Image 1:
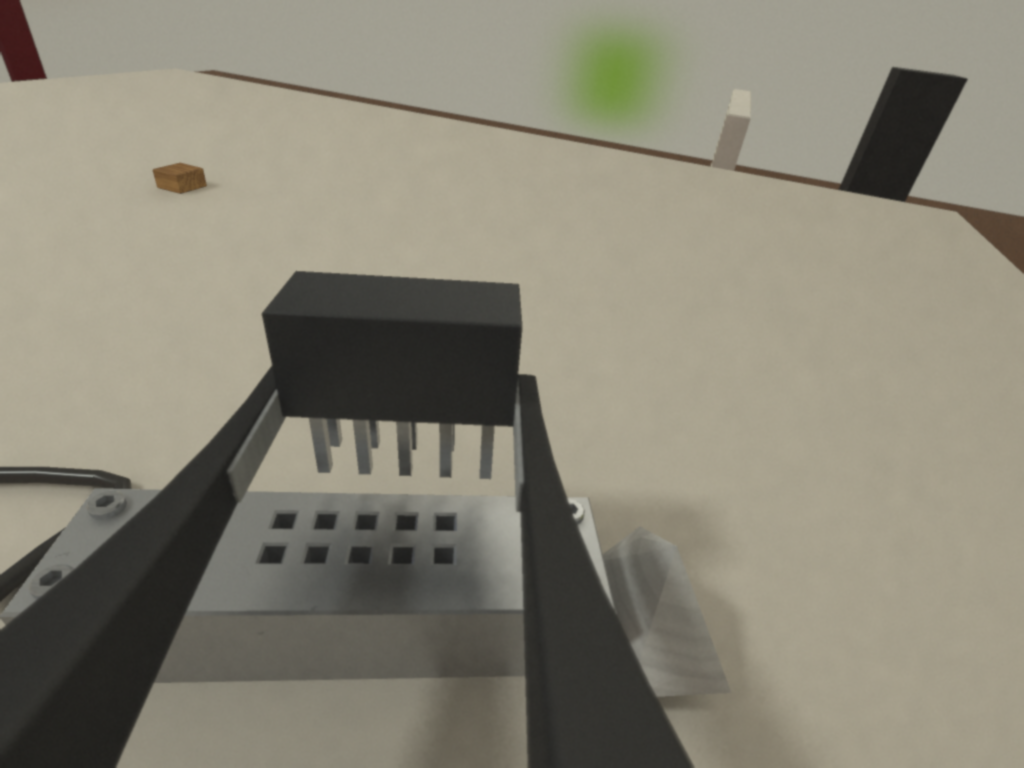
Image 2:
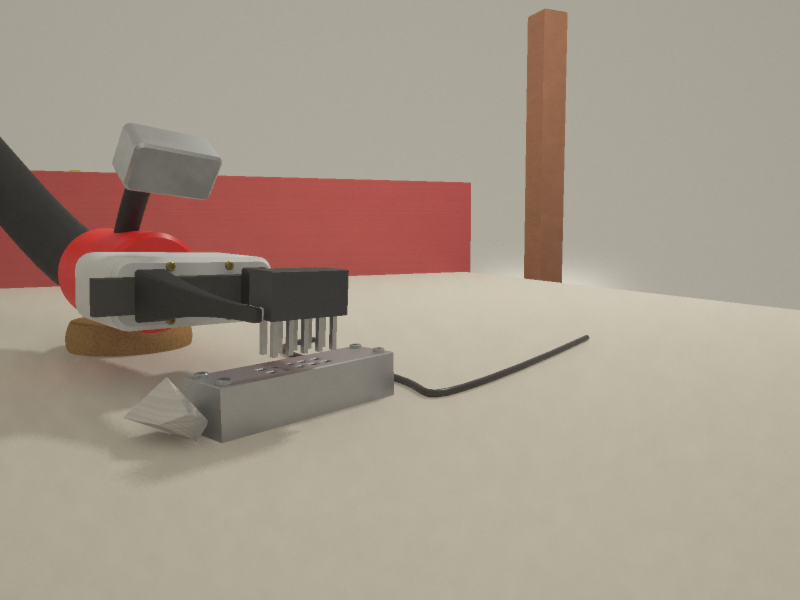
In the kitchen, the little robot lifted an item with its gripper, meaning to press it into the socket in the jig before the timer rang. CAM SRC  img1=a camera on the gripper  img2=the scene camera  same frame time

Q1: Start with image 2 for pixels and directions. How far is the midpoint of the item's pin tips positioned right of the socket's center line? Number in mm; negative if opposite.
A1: +1.8

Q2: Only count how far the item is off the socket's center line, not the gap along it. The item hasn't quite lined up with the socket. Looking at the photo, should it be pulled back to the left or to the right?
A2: It should be pulled back to the left.

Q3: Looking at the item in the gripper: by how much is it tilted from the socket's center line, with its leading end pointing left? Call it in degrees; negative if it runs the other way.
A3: +2

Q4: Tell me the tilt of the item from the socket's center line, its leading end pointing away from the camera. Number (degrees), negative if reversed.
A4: +1

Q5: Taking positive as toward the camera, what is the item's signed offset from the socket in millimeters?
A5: +14.9 mm

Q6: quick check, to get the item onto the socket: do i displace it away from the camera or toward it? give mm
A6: away from the camera, 14.9 mm

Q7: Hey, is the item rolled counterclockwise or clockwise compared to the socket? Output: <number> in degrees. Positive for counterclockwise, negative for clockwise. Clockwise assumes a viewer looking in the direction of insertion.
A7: -3

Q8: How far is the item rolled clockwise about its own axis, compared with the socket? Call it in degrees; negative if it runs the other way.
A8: +3
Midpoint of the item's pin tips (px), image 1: (408, 458)
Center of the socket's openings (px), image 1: (362, 536)
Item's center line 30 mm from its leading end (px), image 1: (403, 331)
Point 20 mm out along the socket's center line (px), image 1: (356, 462)
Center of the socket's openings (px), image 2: (295, 365)
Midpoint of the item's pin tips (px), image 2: (298, 351)
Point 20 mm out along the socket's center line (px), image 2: (294, 322)
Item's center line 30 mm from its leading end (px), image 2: (300, 284)
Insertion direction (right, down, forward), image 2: [0.01, 0.99, 0.11]
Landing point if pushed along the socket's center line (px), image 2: (299, 371)
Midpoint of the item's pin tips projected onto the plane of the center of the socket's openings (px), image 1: (409, 489)

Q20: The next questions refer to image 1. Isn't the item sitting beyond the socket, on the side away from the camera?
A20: Yes

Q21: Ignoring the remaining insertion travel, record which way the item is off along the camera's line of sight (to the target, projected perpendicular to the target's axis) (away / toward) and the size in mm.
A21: Away, 11.4 mm
